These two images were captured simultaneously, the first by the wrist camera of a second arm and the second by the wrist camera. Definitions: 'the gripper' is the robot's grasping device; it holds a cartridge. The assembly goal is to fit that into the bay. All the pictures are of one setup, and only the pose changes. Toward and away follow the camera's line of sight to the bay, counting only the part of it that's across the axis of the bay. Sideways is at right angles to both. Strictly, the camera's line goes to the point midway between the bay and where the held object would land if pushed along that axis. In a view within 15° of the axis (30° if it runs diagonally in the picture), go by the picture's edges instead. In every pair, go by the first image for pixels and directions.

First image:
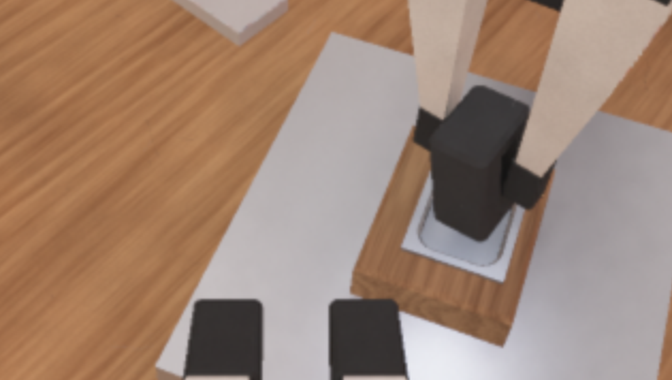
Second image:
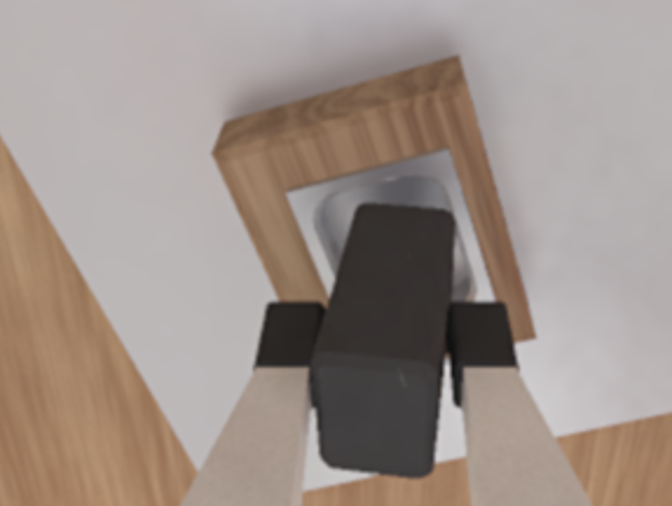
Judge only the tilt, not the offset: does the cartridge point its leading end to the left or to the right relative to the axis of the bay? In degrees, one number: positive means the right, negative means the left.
10

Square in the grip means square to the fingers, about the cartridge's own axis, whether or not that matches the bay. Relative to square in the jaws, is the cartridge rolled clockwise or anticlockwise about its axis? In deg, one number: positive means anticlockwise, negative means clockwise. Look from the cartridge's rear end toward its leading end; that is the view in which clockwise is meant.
0

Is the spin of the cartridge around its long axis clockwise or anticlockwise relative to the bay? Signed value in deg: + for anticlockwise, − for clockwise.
-17
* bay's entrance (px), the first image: (468, 213)

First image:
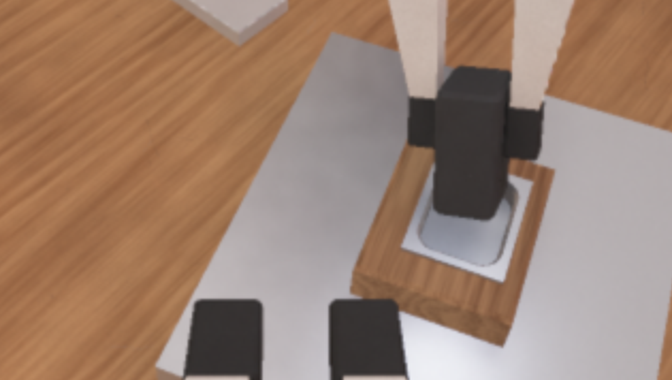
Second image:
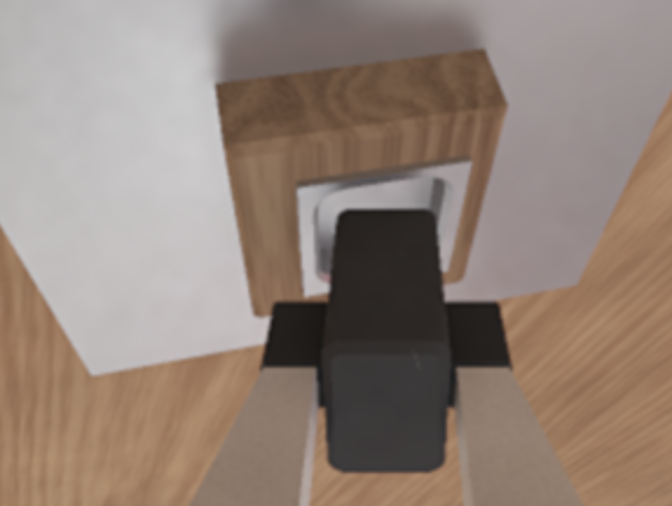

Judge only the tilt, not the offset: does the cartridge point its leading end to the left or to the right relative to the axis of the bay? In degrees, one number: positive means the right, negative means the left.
12

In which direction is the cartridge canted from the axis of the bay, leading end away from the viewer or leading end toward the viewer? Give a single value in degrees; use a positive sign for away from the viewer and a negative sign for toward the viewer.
-26

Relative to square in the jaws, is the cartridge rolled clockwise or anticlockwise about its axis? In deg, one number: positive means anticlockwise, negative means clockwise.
0

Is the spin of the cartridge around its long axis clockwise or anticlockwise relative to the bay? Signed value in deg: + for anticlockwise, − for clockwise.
0
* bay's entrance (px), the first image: (468, 213)

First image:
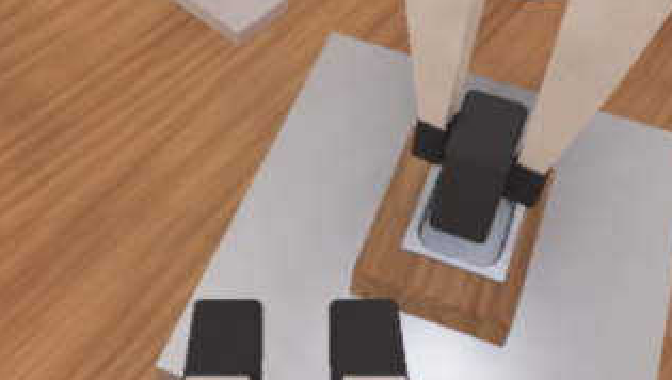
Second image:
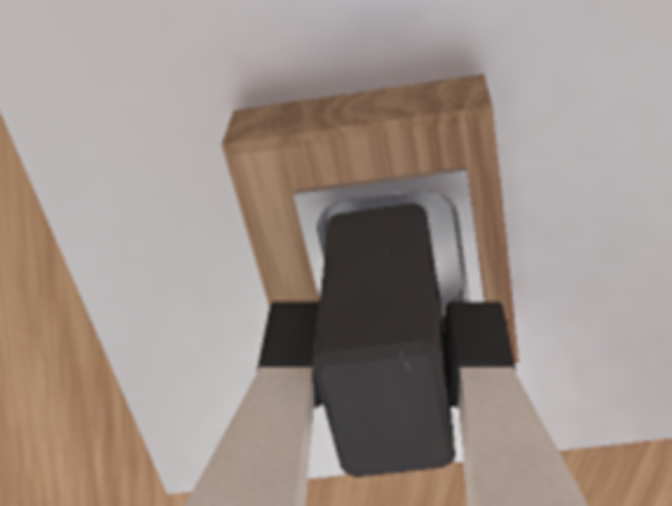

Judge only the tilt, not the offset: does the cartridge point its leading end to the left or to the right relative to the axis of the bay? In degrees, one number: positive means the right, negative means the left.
0

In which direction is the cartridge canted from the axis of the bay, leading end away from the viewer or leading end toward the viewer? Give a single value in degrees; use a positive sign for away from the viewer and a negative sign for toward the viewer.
0

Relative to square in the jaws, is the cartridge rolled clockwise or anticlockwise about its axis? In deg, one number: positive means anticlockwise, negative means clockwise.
9

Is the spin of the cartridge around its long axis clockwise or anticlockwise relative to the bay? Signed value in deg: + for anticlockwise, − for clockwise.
0
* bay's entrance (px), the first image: (468, 213)

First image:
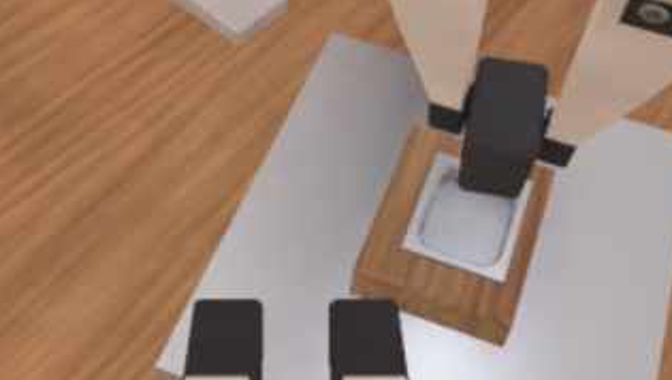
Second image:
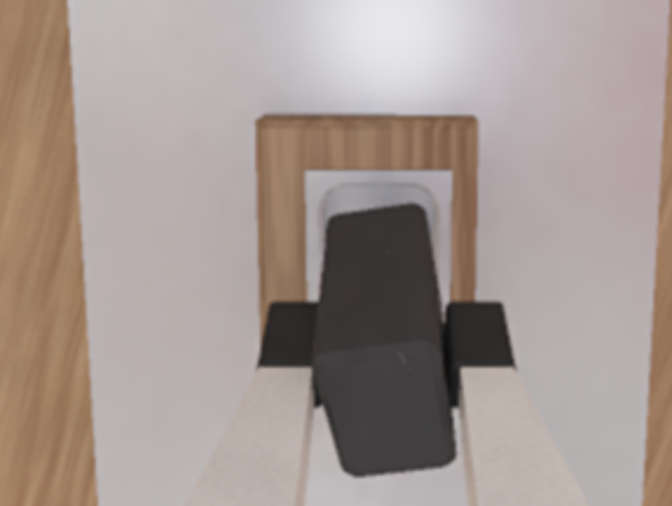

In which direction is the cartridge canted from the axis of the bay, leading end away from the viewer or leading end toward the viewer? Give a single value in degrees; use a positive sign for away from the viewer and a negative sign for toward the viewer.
20

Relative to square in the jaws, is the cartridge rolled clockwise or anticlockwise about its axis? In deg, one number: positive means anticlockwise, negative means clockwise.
10

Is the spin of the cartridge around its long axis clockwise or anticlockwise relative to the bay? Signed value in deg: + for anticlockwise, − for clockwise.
10
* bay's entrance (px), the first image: (468, 213)

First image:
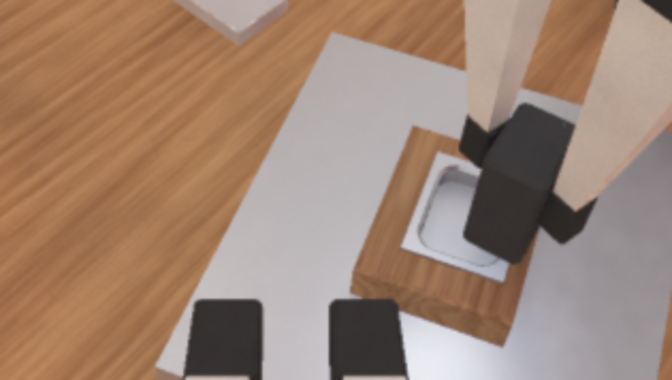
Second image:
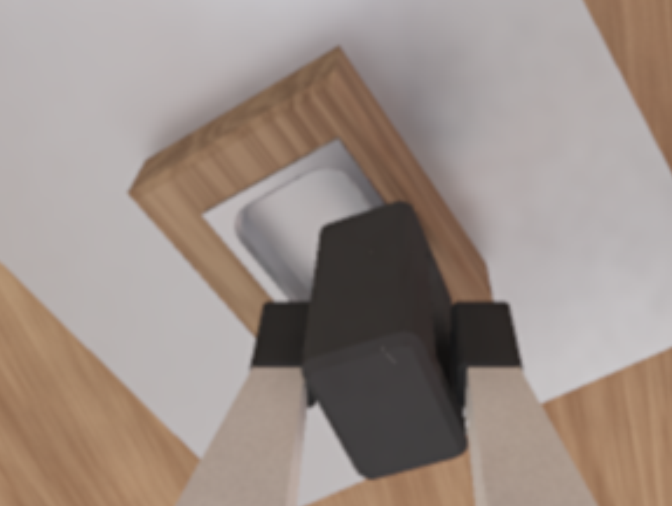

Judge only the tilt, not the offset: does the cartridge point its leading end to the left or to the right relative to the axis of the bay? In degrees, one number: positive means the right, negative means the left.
0

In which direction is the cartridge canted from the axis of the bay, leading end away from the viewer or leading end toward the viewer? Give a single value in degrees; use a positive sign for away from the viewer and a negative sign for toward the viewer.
0

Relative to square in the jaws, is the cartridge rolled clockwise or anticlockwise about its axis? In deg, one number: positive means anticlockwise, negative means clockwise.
21

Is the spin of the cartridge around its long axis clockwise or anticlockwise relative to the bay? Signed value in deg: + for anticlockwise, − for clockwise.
-11
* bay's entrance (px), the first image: (468, 213)

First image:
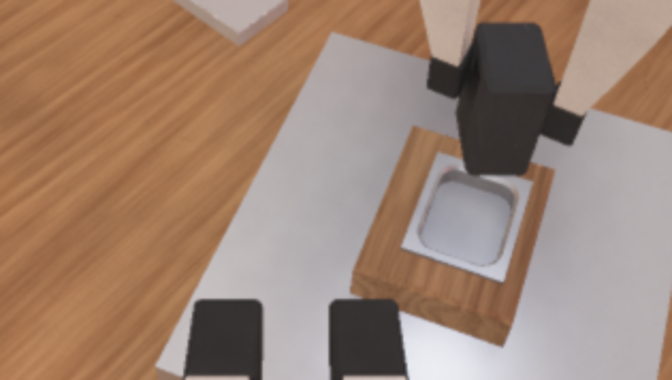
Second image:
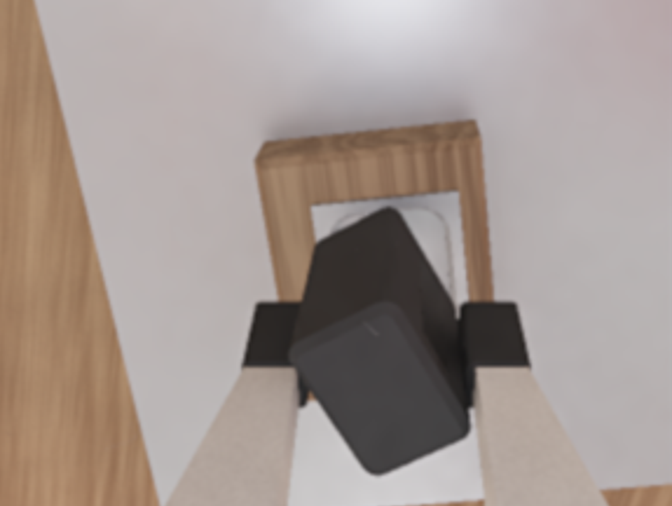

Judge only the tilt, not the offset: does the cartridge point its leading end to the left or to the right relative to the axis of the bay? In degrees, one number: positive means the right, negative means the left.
0

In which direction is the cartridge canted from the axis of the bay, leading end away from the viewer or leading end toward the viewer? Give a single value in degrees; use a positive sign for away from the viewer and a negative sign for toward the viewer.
0

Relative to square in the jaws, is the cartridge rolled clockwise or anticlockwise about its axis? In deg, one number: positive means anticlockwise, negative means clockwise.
29

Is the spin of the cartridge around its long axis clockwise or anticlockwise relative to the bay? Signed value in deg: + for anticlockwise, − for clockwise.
23
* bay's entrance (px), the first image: (468, 213)
